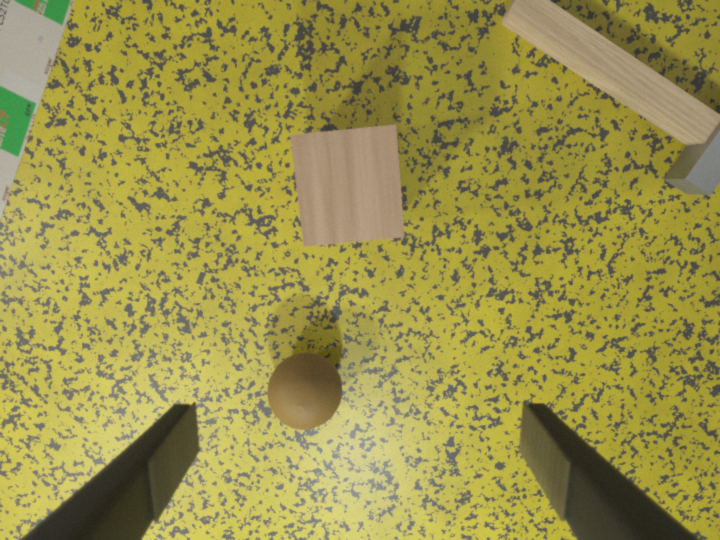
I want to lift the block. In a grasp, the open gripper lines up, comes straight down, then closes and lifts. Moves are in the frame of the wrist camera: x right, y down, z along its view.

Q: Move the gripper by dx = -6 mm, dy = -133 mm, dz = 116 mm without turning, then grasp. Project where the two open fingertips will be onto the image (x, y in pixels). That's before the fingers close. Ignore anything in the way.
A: [264, 125] and [436, 125]

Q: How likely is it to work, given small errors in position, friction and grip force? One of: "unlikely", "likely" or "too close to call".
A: too close to call
